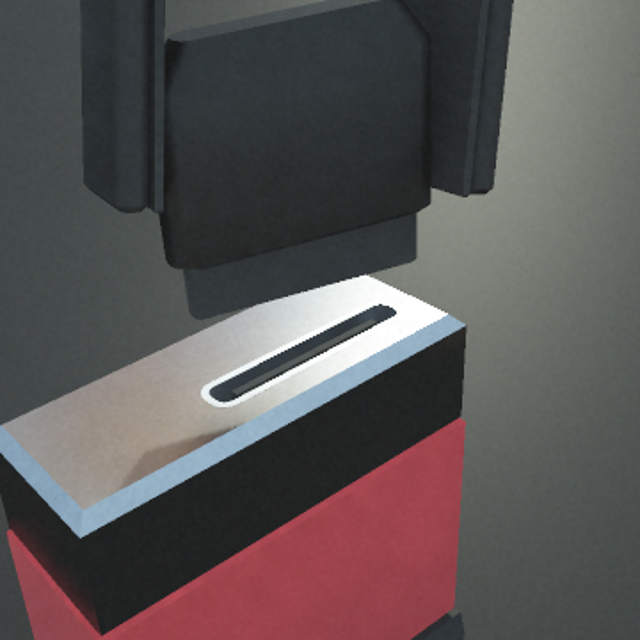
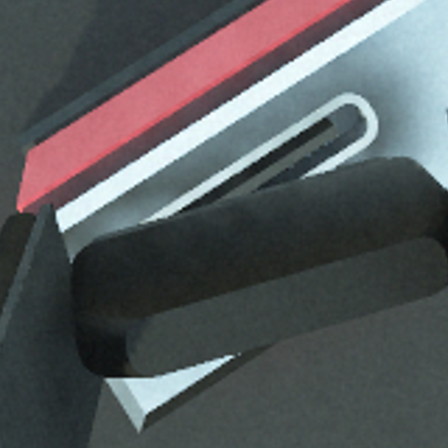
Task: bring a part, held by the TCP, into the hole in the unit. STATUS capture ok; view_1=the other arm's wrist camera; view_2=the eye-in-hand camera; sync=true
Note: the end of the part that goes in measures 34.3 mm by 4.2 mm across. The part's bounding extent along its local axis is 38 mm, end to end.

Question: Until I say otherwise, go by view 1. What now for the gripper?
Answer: Roll the part 17 degrees counterclockwise, as seen from its back end. Then guide it straight in.
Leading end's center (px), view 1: (305, 284)
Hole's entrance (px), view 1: (307, 350)
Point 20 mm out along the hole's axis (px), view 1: (301, 228)
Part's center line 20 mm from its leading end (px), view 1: (294, 150)
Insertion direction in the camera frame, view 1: [0.10, 0.85, 0.52]
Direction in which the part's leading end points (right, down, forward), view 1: [0.13, 0.86, 0.49]
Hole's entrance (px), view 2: (237, 195)
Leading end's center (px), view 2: (244, 213)
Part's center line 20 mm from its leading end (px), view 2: (266, 258)
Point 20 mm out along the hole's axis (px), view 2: (252, 230)
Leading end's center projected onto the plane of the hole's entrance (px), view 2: (236, 195)
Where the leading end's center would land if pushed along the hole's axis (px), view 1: (307, 350)
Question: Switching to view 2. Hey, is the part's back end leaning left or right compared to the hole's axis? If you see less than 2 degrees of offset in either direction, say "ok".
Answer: ok
